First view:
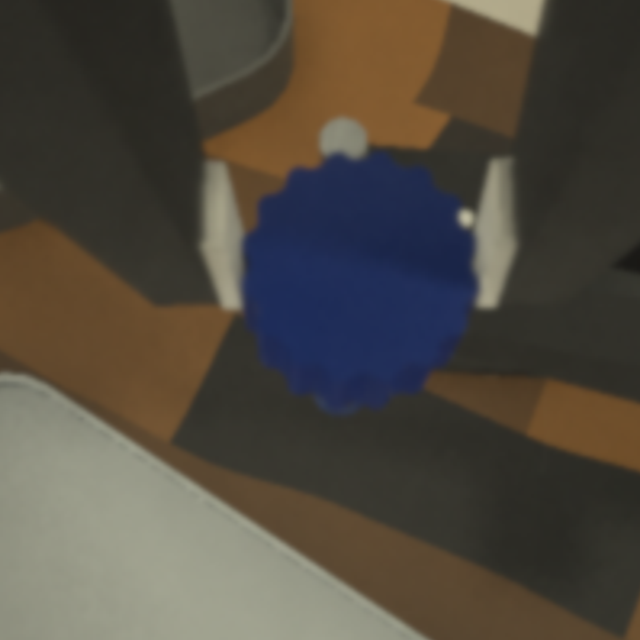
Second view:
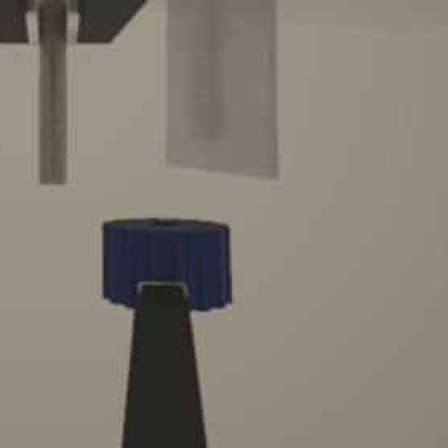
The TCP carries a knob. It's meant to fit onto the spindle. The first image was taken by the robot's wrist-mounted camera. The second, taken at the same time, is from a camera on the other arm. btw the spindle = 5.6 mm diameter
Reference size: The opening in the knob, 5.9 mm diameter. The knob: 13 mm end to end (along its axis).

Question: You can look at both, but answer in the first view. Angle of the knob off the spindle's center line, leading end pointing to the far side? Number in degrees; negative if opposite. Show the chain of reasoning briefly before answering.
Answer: If it were straight, the knob would be seen about 16° from end-on
It's seen about 16° from end-on
Its back end leans 16 - 16 = 0°
Final answer: 0
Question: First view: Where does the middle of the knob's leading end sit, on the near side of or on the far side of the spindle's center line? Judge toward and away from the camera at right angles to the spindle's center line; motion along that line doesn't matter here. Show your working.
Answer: The first view: leading end at x=354, y=301, spindle at x=343, y=140
The second view: leading end at x=164, y=224, spindle at x=52, y=183
Let g be the gap along the axis, d the offset away from the first view's camera, and s the offset to the right in the first view
s ≈ 1.7 mm
In the first view it looks -17.1 mm out along the axis: 0.39 g + 0.92 d - 0.01 s = -17.1
In the second view it looks 7.5 mm out along the axis: 1.0 g - 0.01 d + 0.09 s = 7.5
Solving: g = 7.1 mm, d = -21.6 mm
Final answer: Near side
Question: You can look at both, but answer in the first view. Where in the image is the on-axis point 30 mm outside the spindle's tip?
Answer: x=344, y=15
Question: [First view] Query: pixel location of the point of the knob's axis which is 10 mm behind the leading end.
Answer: x=359, y=274
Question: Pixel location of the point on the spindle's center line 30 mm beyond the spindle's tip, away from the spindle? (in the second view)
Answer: x=52, y=342
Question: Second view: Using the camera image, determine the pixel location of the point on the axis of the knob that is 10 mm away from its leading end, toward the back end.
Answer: x=166, y=279
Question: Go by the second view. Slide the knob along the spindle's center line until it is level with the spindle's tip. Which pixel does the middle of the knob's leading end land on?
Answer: x=164, y=185
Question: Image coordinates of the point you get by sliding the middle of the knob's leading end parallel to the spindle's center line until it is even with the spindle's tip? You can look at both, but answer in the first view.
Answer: x=353, y=319
